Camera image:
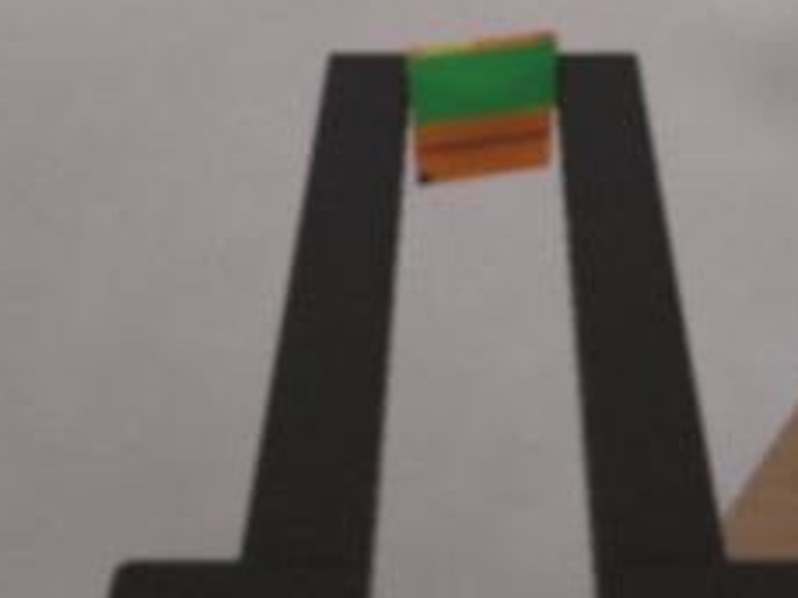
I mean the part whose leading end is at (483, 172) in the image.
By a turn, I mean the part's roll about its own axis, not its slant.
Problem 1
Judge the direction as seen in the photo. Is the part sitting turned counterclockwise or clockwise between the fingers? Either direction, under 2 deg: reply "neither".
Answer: Counterclockwise
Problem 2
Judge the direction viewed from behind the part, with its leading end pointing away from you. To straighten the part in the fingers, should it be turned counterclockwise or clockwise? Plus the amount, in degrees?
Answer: 10 deg clockwise
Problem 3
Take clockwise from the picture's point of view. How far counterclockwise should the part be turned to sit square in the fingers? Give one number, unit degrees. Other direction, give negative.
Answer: -10
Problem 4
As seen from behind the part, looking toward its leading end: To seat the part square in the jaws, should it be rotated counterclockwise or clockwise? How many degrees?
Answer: 10 deg clockwise
